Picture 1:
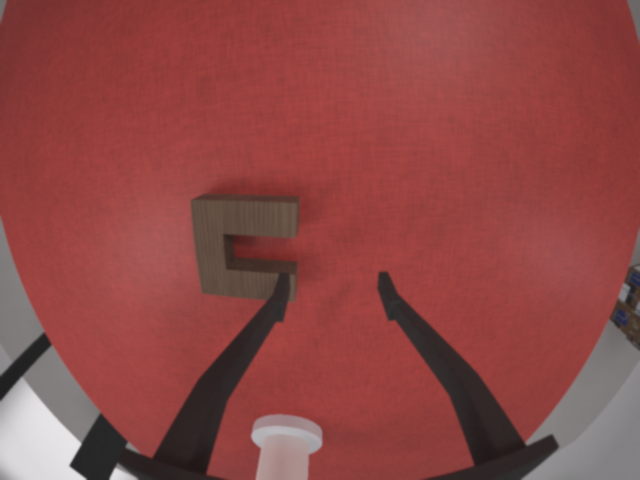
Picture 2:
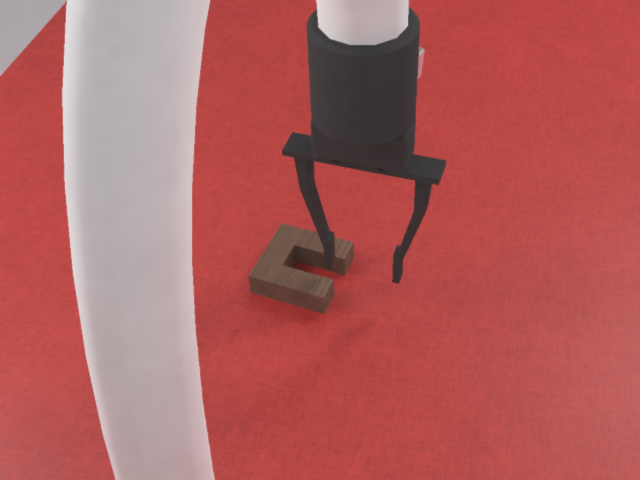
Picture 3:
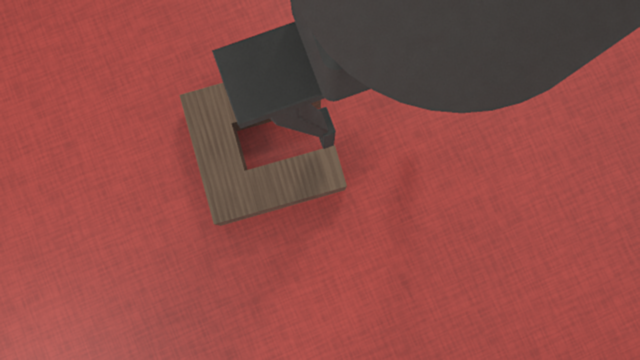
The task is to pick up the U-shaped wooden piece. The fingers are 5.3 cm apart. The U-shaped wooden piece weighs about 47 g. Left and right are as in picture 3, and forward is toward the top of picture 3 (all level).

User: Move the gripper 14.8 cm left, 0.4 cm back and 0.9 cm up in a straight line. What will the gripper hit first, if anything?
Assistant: Nothing
